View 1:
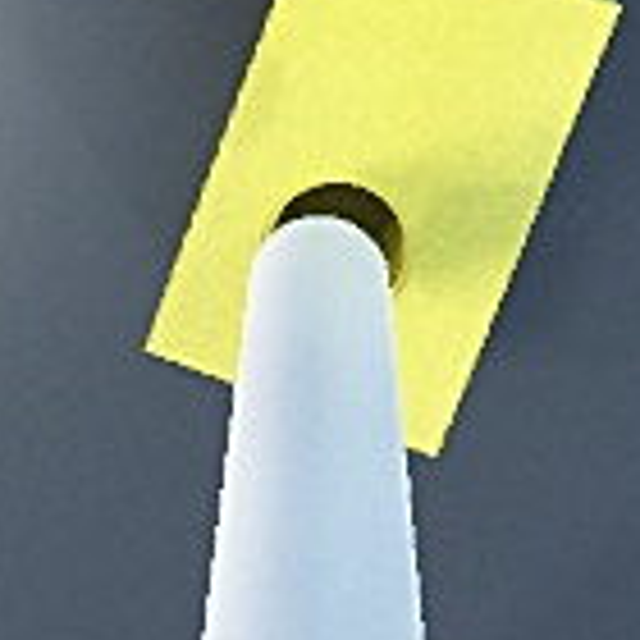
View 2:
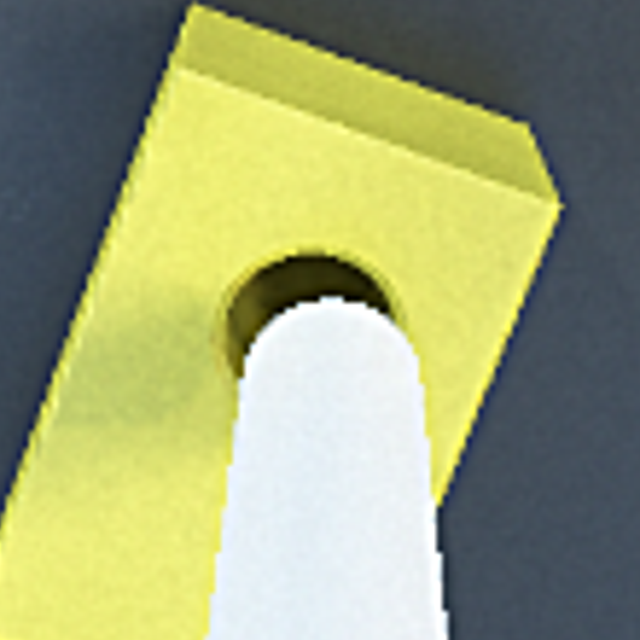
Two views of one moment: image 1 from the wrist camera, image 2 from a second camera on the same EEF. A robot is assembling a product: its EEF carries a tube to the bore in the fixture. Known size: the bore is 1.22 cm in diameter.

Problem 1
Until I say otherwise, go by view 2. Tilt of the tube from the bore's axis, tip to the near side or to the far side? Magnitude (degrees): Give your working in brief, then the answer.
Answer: Tip at (331, 385)
30 mm back along its center line: (328, 557)
If it were straight, that would be at (340, 571)
The difference has a component of 14.2 px to the near side
At about 17.35 px/mm, that's 14.2 / 17.35 = 0.8 mm
Its tail end leans asin(0.8 / 30) = 2° that way, so its tip points to the far side
Answer: 2° to the far side
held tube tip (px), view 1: (319, 283)
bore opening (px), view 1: (337, 251)
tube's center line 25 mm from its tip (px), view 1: (317, 396)
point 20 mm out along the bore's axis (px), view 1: (333, 322)
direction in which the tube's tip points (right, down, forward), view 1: [0.00, -0.20, 0.98]
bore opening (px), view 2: (310, 340)
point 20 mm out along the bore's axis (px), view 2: (312, 442)
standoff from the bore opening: 9.6 mm
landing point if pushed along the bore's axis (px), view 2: (329, 340)
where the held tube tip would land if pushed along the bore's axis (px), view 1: (322, 251)
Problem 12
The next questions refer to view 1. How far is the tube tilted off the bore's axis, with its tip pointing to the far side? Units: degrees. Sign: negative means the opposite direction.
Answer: -1
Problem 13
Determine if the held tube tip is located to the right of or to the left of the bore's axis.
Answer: left
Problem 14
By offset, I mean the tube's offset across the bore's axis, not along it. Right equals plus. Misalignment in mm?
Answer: -1.3 mm
